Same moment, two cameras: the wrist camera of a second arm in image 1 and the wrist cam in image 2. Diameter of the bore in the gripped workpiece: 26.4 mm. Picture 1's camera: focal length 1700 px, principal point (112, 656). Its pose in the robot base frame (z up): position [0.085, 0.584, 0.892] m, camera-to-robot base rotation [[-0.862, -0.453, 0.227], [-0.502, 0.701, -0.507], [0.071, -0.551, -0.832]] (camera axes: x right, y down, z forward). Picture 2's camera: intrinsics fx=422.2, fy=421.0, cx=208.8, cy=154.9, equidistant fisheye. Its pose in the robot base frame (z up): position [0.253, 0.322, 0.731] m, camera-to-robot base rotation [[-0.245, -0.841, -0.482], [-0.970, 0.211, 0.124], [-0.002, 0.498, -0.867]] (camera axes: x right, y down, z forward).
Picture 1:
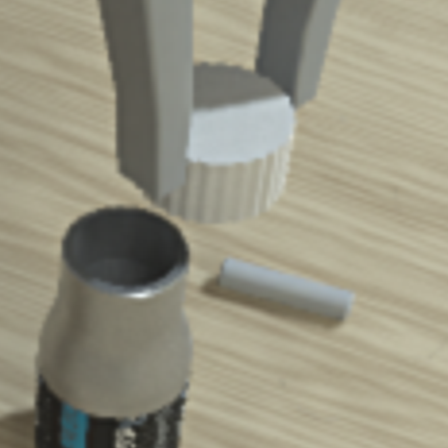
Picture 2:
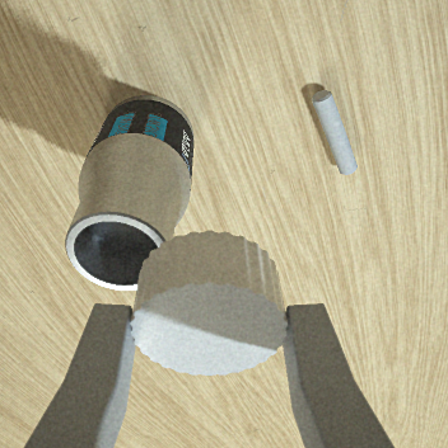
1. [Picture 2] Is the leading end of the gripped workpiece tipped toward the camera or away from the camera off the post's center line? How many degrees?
away, 1°
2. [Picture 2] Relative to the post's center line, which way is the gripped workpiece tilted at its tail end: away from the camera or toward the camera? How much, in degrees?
toward, 1°
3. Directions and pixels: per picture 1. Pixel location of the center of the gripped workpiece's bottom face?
(208, 172)
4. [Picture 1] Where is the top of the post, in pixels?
(126, 248)
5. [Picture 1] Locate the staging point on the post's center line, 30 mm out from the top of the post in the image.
(139, 123)
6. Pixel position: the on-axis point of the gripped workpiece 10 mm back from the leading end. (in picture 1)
(213, 130)
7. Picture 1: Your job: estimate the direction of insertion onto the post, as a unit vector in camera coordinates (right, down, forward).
[-0.07, 0.55, 0.83]
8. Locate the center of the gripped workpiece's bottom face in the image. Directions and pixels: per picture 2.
(209, 284)
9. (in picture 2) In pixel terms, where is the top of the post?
(116, 255)
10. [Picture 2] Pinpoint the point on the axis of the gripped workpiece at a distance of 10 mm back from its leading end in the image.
(209, 319)
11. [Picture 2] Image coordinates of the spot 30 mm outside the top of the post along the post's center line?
(91, 365)
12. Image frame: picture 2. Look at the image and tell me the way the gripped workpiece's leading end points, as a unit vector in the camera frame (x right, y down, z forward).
[0.00, -0.48, 0.88]
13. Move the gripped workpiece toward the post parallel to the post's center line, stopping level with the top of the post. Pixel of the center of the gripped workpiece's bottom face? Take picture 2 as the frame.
(209, 260)
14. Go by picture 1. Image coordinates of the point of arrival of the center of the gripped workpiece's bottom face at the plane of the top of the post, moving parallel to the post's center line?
(204, 201)
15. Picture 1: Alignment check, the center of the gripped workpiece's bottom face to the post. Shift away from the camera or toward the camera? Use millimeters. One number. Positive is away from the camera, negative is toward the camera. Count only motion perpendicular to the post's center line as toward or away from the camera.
-16.1
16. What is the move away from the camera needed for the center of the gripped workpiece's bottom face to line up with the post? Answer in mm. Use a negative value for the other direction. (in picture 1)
-16.1
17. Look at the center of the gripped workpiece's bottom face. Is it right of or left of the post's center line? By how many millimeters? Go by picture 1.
right, 14.0 mm
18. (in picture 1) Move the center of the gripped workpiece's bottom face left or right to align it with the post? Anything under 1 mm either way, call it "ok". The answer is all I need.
left
